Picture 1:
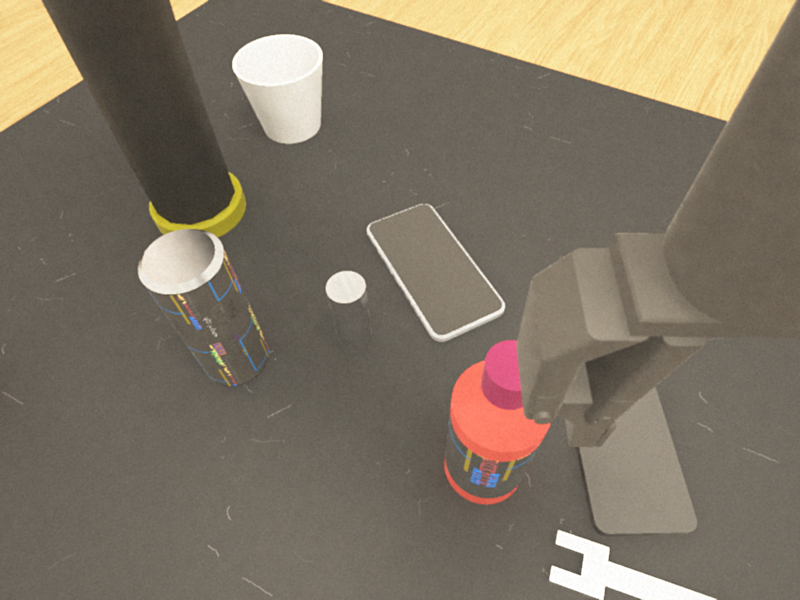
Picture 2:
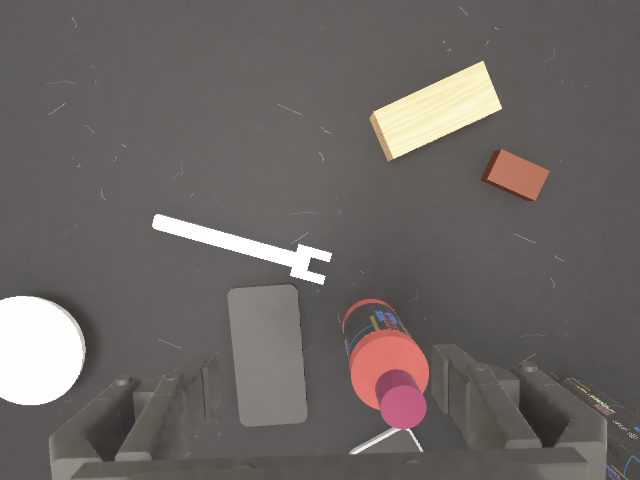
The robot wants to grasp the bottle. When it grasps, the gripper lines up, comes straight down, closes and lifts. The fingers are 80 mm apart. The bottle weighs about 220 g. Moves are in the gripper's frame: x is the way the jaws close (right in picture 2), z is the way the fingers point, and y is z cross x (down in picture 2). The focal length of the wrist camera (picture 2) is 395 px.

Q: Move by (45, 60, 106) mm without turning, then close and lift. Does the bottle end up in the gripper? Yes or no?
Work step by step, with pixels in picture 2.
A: Open fingertips: (333, 389) and (454, 385)
Their height above the table: 130 mm
Way in: clear.
The fingers overlap it by 22 mm from their tips.
Width at the pads: 27 mm
Once gripped, the pads press on it head-on.
Weight: about 220 g
Center of mass: (380, 351), 2 mm horizontally from the middle of where it's gripped
The pads can hold that.
Answer: Yes

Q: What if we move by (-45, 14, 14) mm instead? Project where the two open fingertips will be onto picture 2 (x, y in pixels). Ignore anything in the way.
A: (123, 397) and (314, 391)

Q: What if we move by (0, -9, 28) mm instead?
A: (234, 329) and (413, 323)
